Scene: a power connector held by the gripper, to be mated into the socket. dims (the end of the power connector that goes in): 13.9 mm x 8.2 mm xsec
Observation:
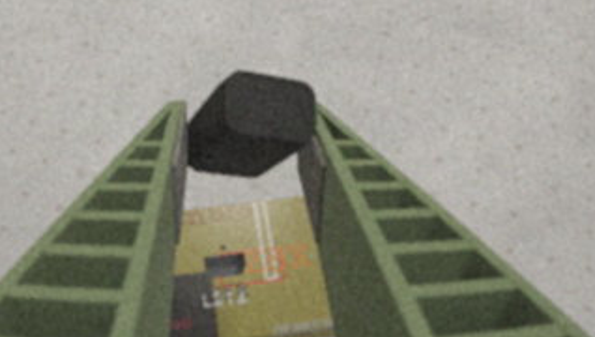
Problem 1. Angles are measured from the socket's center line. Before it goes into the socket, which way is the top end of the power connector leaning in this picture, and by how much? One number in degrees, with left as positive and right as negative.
-19°
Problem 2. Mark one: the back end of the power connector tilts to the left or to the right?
right
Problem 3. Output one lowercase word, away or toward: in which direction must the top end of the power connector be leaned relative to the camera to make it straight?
away
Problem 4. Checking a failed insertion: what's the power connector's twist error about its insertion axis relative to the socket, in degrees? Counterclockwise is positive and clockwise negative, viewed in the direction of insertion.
-6°
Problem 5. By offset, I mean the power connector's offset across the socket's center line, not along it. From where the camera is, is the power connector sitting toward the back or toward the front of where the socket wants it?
front
